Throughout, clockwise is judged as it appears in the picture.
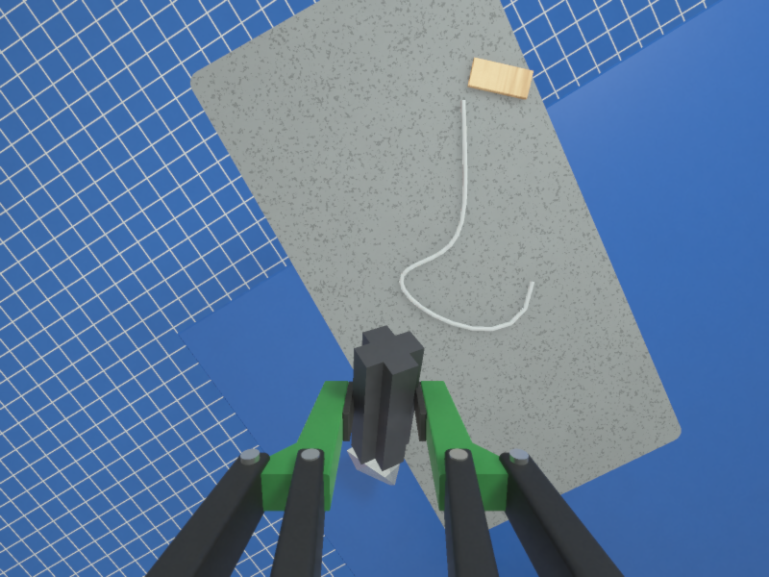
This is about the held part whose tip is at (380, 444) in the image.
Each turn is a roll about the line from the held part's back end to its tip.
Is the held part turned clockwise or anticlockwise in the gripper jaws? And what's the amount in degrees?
anticlockwise, 28.0°
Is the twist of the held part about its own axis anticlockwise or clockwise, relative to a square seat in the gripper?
anticlockwise
